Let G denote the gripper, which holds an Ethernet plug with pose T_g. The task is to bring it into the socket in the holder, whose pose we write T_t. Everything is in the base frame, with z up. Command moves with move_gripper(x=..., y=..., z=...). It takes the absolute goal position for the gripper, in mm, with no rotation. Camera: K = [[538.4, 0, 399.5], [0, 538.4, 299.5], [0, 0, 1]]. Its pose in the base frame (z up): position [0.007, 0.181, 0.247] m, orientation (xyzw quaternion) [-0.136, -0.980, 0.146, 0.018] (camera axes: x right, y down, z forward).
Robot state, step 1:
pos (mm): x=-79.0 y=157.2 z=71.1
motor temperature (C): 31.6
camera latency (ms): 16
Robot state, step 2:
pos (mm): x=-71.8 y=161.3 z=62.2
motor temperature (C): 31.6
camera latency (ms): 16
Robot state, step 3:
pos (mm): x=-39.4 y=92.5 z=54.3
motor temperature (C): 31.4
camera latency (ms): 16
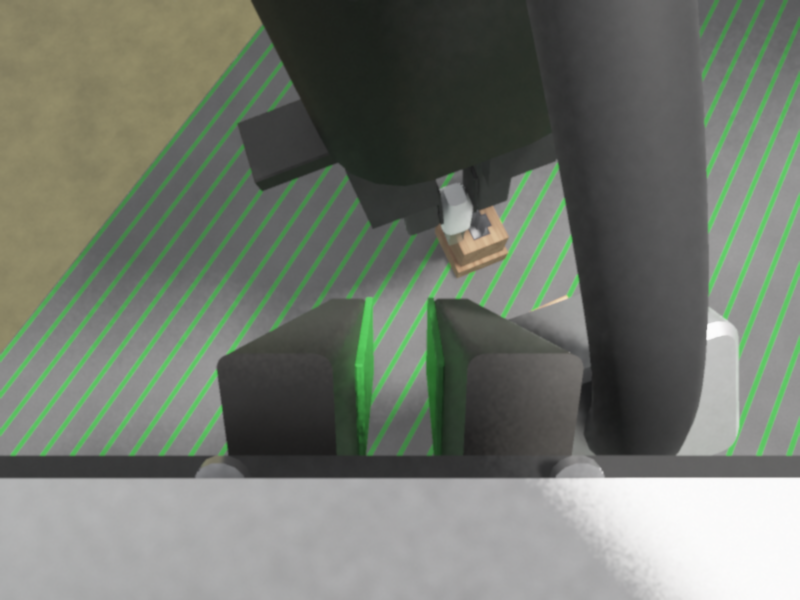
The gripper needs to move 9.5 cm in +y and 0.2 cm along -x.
move_gripper(x=-41.4, y=187.5, z=54.3)

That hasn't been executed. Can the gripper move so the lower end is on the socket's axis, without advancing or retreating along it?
move_gripper(x=-52.1, y=90.1, z=54.3)

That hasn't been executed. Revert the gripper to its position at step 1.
move_gripper(x=-79.0, y=157.2, z=71.1)
